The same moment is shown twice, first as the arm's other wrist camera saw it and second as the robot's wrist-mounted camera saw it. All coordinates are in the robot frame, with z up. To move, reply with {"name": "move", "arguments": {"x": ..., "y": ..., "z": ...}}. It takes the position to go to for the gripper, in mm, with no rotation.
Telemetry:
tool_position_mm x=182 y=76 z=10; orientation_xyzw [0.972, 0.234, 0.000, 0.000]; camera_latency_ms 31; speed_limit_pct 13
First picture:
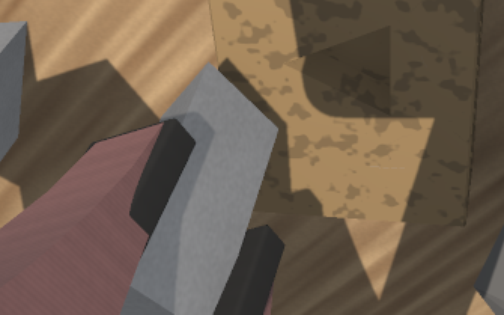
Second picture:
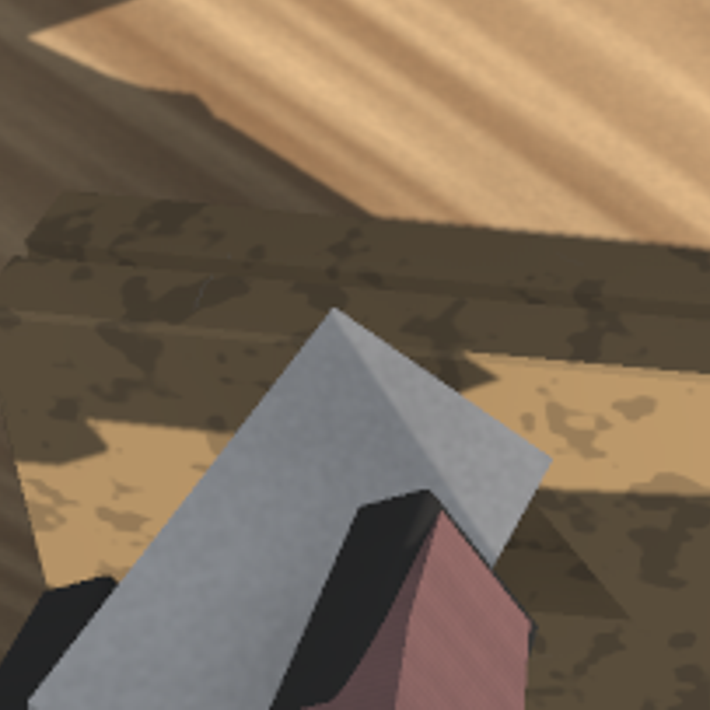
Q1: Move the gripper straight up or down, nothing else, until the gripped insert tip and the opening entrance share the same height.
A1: {"name": "move", "arguments": {"x": 182, "y": 76, "z": 5}}
